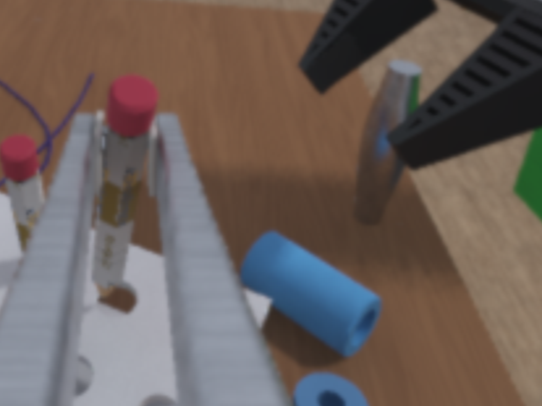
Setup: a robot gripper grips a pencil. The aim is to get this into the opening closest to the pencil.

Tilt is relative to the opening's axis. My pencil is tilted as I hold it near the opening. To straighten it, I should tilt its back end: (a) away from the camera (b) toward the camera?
a

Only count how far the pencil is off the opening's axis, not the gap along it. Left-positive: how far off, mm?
4.1 mm

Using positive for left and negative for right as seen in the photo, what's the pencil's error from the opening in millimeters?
+4.1 mm

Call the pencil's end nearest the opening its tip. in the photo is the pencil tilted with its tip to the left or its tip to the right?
left

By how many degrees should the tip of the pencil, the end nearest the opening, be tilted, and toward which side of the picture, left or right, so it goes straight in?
6.8° to the right
